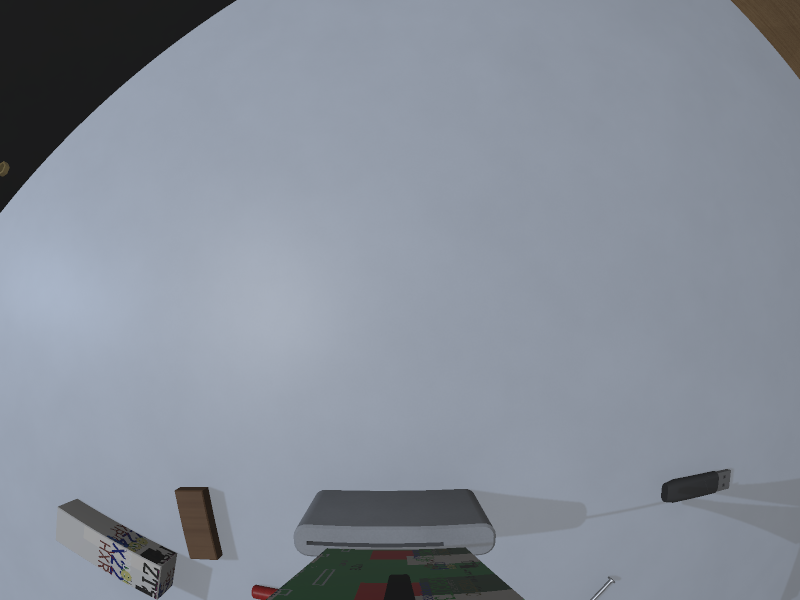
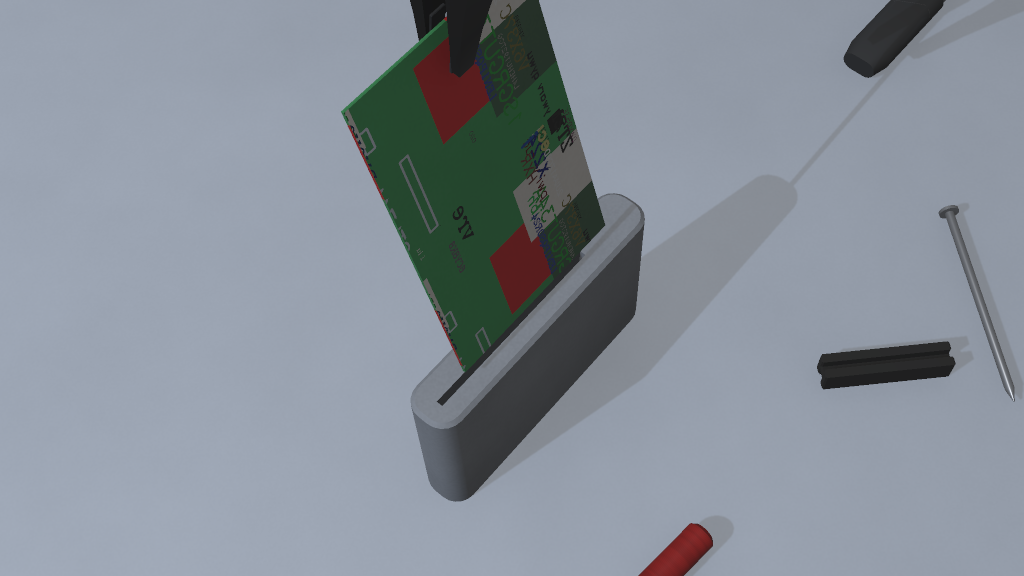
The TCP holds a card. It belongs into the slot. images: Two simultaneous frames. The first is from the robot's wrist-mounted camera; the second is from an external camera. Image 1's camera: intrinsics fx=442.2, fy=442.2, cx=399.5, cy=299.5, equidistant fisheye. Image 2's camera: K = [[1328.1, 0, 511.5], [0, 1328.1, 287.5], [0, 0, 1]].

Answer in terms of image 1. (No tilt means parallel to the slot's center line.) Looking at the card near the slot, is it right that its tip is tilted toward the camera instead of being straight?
No
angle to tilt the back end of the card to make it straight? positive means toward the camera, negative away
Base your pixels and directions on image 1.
-17°
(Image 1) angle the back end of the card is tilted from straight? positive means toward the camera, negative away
+17°
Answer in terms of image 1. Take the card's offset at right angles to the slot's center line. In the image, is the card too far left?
No
